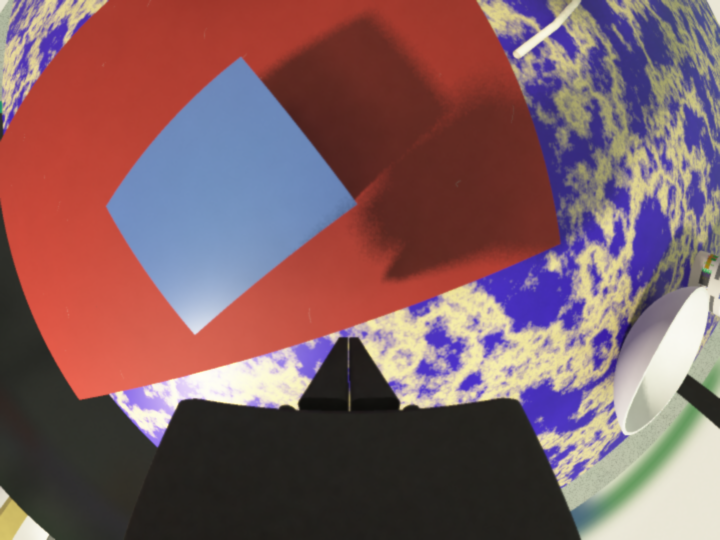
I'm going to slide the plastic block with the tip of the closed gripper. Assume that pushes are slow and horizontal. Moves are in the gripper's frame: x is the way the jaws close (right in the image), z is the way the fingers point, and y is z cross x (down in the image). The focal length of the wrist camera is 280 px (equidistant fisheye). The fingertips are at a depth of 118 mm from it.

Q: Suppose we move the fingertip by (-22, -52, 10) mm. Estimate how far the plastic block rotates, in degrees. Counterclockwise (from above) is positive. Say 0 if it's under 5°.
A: 12

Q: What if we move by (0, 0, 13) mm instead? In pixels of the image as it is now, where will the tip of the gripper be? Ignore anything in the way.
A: (348, 322)
